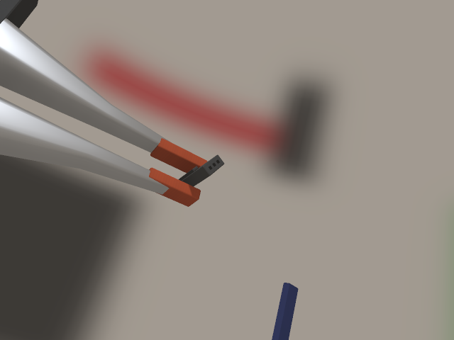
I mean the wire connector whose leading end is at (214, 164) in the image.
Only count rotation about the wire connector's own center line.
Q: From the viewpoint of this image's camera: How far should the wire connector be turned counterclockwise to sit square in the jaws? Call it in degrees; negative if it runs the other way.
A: 31
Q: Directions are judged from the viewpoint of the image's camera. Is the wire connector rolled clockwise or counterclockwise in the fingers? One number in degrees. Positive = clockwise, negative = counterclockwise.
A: 31
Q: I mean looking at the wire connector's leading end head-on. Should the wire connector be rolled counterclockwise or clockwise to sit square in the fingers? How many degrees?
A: counterclockwise, 31 deg
